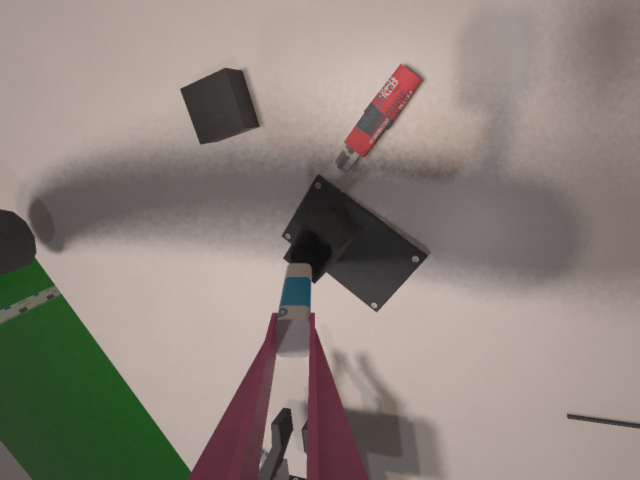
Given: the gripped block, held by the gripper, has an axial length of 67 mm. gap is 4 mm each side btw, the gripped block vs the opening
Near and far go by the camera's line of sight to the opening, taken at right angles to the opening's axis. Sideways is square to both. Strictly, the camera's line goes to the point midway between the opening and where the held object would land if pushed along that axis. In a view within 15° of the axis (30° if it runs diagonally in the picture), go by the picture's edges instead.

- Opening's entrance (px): (309, 253)
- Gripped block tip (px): (299, 278)
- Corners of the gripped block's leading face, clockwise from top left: (286, 263), (311, 263), (311, 292), (287, 292)
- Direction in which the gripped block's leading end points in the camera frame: [0.00, -0.31, 0.95]
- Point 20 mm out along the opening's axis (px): (296, 265)
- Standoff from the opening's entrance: 8.3 mm
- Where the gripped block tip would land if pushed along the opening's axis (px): (304, 273)
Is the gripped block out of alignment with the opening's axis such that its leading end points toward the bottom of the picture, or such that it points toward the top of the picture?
Up
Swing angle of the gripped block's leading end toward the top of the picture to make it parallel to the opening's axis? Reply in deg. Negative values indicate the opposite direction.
-16.4
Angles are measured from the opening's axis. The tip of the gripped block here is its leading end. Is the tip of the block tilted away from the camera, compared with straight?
Yes
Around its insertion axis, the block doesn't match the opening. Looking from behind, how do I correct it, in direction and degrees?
Clockwise by 31.7°
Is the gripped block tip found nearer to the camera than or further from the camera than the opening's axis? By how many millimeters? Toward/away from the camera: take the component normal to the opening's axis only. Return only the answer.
Further, 13.7 mm
